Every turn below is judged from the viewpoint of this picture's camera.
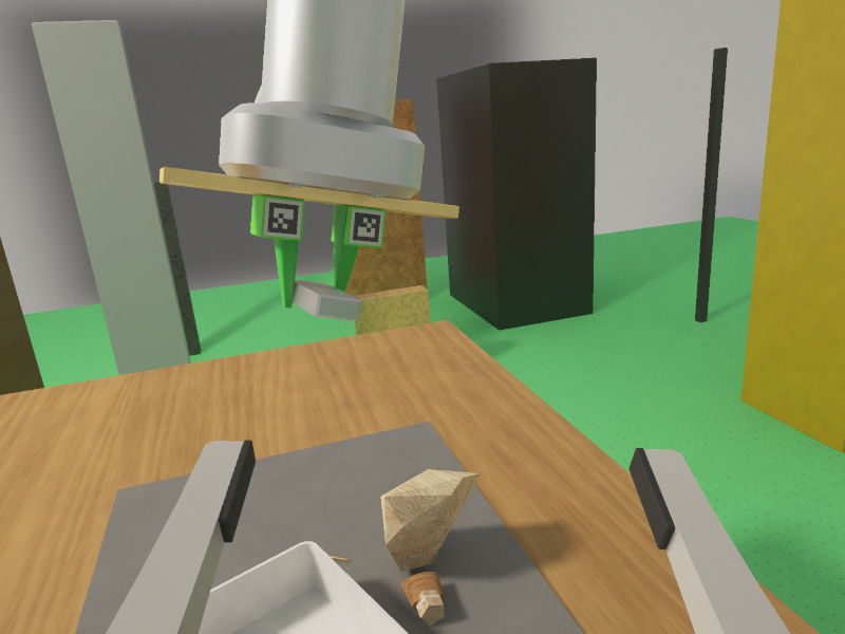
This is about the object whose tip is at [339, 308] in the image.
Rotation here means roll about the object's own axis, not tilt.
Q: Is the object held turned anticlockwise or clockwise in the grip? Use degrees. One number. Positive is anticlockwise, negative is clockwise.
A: -4
